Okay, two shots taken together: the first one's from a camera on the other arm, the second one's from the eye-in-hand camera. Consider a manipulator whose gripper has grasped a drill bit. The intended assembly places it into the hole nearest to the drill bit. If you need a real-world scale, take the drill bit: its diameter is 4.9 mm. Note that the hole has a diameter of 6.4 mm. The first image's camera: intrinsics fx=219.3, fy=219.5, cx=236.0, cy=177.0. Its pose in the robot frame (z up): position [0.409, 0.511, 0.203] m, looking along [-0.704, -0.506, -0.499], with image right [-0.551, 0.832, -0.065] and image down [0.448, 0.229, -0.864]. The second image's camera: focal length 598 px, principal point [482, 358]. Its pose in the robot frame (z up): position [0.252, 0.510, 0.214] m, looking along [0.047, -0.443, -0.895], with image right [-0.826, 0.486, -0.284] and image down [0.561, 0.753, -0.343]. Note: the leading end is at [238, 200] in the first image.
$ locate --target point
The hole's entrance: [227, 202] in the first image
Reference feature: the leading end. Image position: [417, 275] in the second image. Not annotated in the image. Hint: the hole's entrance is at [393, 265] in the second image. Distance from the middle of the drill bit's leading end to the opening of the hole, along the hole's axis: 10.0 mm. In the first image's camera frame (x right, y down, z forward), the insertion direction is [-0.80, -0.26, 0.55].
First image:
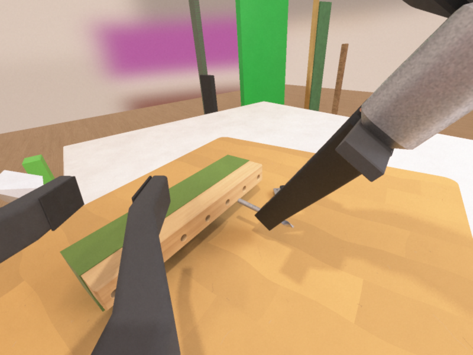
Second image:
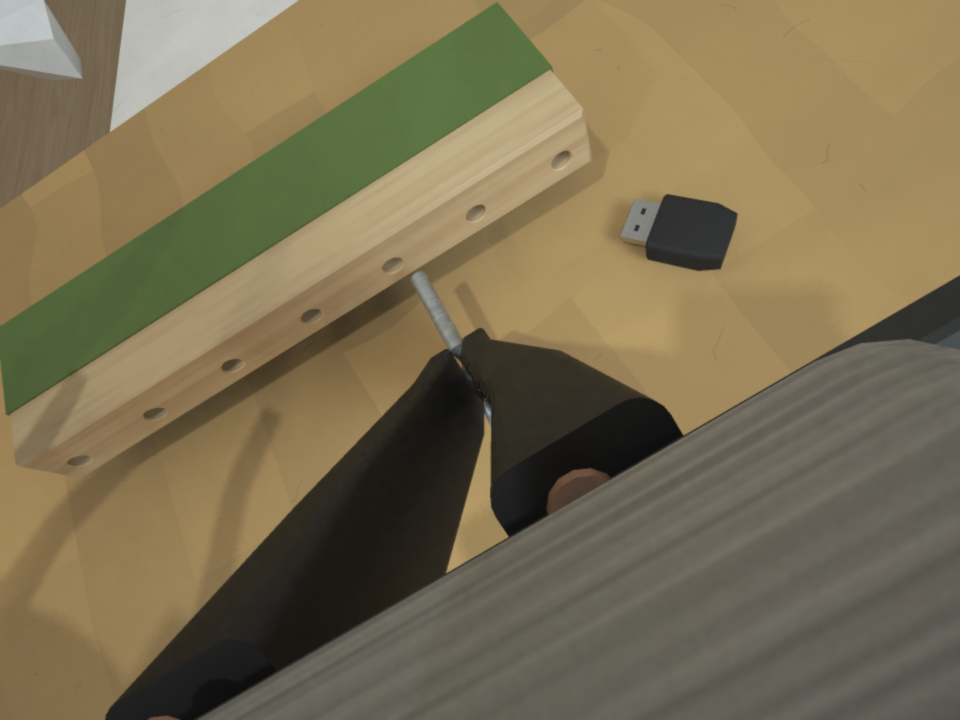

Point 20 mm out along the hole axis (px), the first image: [243, 208]
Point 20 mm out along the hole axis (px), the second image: [418, 315]
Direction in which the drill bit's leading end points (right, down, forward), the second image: [-0.46, -0.82, 0.35]
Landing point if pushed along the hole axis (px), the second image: [404, 251]
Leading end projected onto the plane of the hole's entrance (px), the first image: [230, 197]
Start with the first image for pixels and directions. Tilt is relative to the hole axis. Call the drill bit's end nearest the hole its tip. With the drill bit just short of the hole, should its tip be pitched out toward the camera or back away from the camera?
Back away from the camera
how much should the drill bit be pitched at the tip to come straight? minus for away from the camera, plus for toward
-4°
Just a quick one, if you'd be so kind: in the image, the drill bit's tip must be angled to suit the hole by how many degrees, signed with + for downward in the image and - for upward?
+4°
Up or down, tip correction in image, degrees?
Down 4°
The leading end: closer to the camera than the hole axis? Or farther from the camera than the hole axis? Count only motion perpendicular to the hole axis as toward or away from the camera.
Farther
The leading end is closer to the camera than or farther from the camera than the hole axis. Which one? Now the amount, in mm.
Farther, 1.8 mm
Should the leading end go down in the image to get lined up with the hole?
Yes
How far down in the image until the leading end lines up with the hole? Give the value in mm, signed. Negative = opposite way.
6.0
